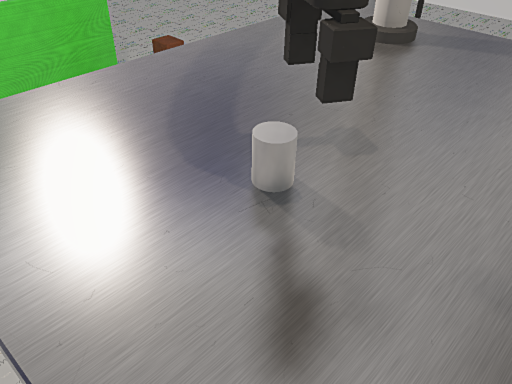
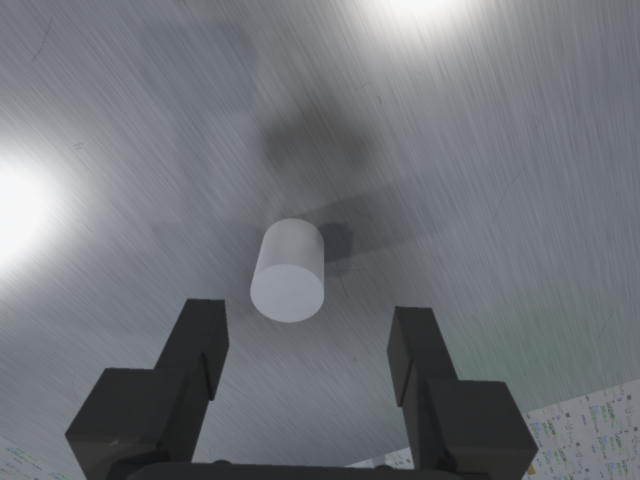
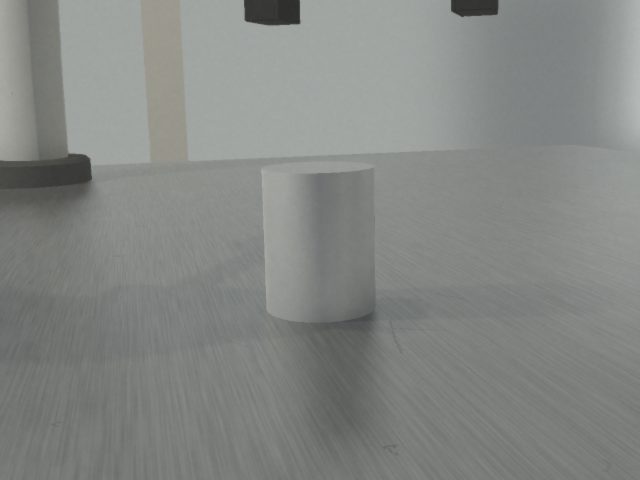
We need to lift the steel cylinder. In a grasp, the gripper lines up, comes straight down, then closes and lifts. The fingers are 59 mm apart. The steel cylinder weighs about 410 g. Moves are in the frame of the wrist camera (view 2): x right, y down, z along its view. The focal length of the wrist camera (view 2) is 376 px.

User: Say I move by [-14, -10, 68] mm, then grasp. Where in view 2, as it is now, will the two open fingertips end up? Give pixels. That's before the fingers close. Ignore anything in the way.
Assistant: [233, 276] and [342, 280]

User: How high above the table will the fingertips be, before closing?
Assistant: 33 mm

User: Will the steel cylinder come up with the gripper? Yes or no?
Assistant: Yes
